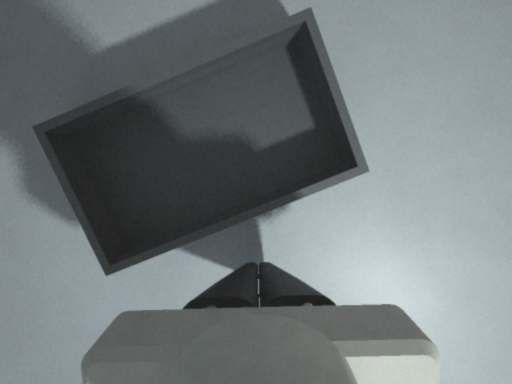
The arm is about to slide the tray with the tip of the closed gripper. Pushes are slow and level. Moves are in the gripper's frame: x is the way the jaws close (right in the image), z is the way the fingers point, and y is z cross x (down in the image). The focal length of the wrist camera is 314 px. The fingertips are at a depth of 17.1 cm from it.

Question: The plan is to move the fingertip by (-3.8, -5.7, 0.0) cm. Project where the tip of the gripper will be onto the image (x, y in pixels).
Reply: (182, 170)

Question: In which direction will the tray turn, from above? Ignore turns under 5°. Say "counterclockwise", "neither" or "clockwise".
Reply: clockwise
